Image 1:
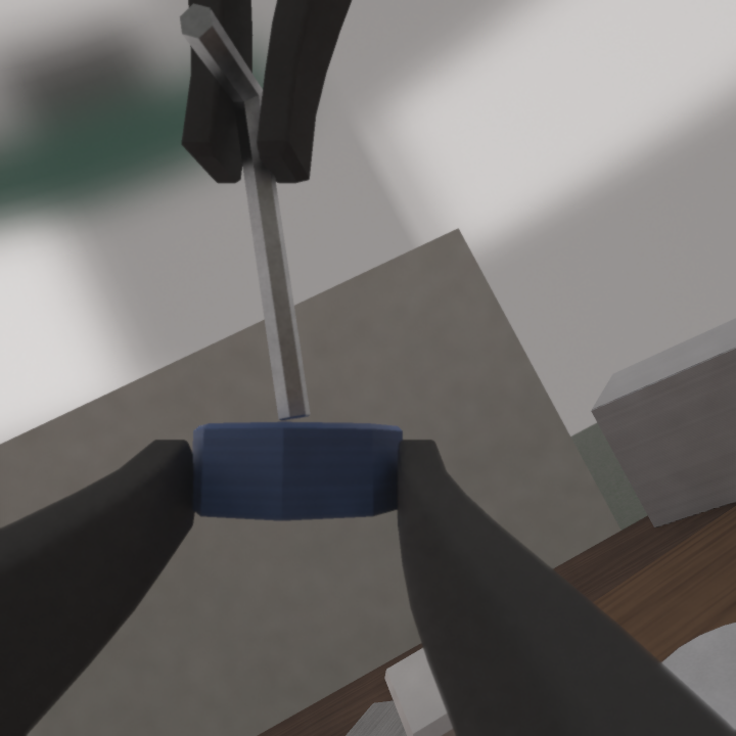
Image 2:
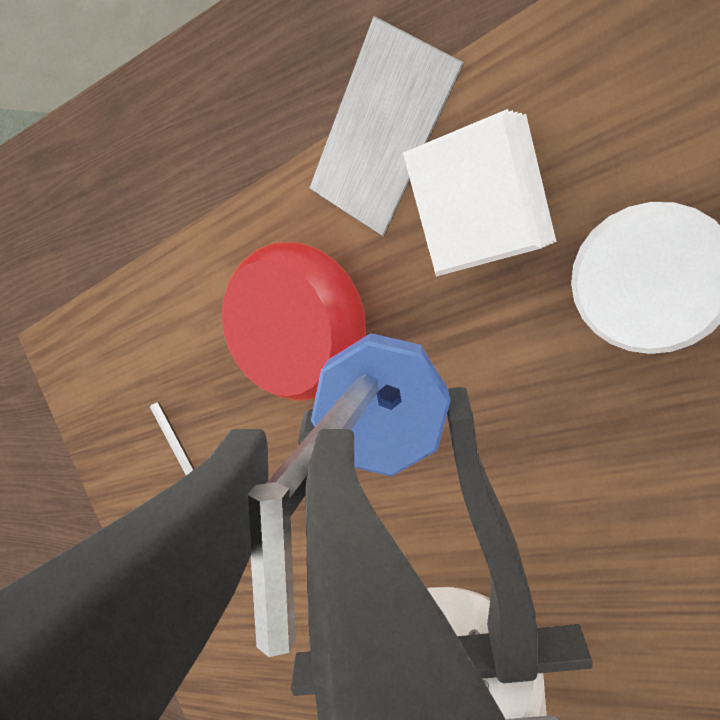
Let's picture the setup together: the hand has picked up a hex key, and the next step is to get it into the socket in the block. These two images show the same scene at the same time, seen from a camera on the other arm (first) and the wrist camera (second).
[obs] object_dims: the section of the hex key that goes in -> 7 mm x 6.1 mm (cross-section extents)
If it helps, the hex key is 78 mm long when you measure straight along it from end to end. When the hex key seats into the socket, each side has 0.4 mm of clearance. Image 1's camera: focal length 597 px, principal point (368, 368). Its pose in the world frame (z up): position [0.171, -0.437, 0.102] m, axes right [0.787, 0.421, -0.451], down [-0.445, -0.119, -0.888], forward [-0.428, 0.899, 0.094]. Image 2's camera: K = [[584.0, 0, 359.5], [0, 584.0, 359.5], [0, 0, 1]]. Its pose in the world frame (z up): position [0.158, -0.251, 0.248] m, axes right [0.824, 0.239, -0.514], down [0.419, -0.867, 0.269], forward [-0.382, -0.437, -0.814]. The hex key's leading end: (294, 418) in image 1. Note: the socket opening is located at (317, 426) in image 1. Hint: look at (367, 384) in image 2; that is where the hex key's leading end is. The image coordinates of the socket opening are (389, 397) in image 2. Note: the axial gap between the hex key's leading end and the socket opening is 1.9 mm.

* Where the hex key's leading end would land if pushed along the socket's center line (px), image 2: (368, 383)
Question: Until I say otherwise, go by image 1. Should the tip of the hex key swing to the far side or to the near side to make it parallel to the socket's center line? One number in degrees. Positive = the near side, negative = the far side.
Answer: 0.5
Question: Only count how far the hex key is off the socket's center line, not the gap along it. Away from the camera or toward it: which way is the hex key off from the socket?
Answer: away
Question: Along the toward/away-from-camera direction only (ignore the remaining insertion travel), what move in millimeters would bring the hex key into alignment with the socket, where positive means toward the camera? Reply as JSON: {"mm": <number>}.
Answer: {"mm": 5.6}
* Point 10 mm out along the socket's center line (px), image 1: (317, 378)
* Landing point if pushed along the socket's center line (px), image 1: (294, 427)
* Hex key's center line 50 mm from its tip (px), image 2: (314, 453)
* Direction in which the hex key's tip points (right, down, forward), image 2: [0.23, -0.24, 0.94]
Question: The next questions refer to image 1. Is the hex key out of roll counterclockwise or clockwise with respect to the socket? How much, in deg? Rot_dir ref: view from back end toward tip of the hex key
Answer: Clockwise, 10.1°
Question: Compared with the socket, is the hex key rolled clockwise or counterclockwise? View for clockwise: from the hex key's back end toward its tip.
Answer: Clockwise
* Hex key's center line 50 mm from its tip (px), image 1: (262, 196)
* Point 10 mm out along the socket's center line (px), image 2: (387, 406)
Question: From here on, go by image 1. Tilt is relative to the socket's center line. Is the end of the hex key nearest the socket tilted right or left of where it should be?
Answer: right
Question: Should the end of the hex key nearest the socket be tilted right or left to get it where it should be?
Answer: left
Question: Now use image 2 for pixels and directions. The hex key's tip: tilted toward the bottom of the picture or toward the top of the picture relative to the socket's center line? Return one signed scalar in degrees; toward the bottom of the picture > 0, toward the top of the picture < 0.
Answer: -3.0
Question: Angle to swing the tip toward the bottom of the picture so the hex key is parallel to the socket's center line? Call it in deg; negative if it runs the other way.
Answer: 3.0
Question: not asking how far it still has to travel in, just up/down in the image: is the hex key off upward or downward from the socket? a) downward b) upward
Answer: b
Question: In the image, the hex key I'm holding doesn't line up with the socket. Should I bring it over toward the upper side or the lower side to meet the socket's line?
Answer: lower
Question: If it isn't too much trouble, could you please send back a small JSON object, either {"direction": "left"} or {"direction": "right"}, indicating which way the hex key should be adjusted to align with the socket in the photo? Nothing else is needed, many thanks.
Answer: {"direction": "right"}
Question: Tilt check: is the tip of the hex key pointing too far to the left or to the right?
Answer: right
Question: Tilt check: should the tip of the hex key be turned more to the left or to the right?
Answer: left
